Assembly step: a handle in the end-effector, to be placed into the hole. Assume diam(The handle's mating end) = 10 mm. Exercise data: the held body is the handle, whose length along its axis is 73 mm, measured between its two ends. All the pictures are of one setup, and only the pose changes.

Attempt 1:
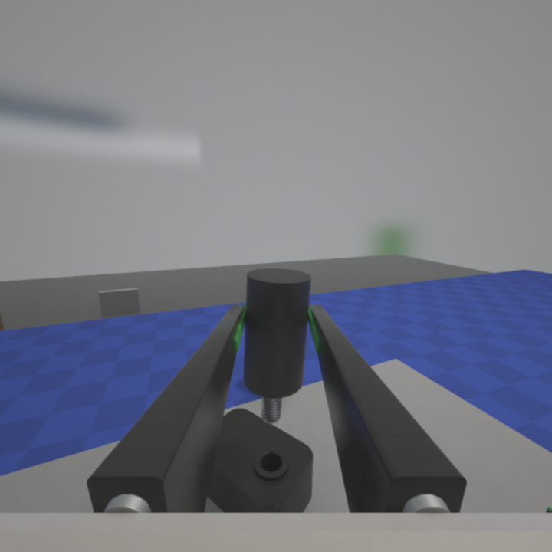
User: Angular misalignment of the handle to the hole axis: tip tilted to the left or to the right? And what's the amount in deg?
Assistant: 3.1 deg left
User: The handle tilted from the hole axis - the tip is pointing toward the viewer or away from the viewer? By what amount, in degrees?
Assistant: 0.0 deg
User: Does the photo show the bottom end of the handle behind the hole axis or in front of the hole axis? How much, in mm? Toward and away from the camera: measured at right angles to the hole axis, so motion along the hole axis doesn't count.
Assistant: 0.3 mm behind

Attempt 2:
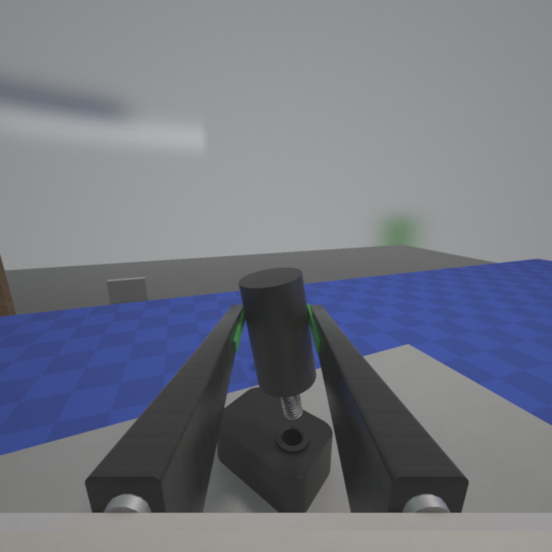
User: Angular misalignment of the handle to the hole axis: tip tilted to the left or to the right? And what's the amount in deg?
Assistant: 8.7 deg right
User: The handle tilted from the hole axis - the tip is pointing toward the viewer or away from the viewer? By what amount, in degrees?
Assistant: 1.4 deg away
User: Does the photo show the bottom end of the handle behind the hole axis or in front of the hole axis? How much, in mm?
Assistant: 2.3 mm in front

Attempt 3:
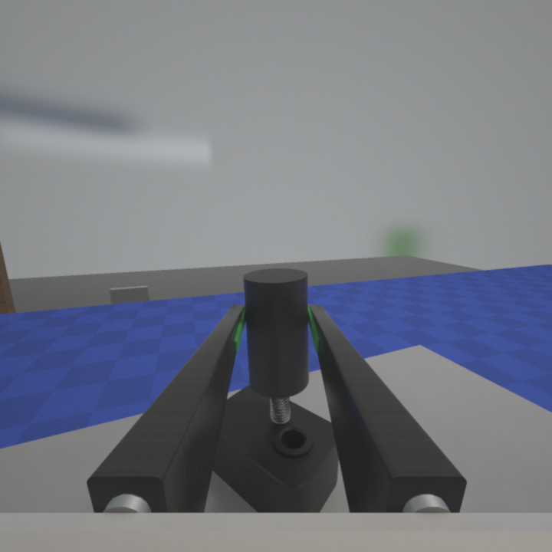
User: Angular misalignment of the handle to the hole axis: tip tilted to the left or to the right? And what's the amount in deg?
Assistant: 2.0 deg right
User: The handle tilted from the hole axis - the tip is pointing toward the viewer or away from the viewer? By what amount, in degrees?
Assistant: 0.1 deg away
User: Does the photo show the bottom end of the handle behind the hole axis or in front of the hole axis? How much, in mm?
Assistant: 11.2 mm behind

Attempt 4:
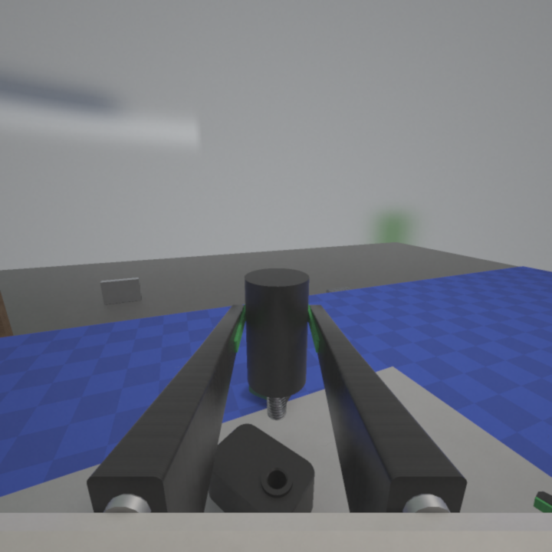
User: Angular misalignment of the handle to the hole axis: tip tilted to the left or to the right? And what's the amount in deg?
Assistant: 0.0 deg
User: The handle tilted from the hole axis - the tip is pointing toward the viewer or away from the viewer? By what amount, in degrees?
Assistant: 0.0 deg
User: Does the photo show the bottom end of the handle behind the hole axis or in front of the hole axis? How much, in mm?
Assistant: 4.8 mm in front

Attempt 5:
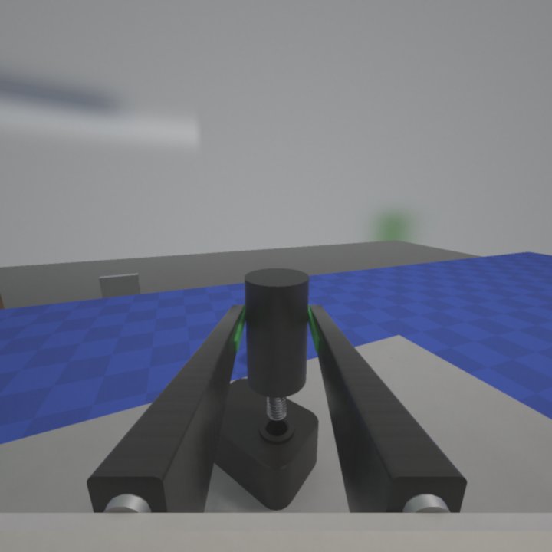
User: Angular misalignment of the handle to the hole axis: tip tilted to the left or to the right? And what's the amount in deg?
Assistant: 0.0 deg
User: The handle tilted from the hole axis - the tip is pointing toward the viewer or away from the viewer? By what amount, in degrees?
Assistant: 0.0 deg
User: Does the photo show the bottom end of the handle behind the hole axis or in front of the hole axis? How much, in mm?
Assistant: 0.0 mm

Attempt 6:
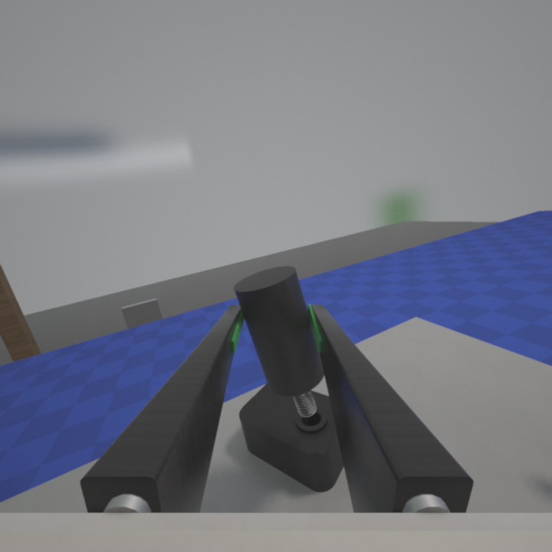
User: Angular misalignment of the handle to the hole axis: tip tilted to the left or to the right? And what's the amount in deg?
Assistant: 6.5 deg right
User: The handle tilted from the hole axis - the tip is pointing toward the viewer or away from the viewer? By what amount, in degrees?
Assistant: 0.2 deg away
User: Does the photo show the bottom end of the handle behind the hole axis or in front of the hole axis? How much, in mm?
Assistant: 13.3 mm in front
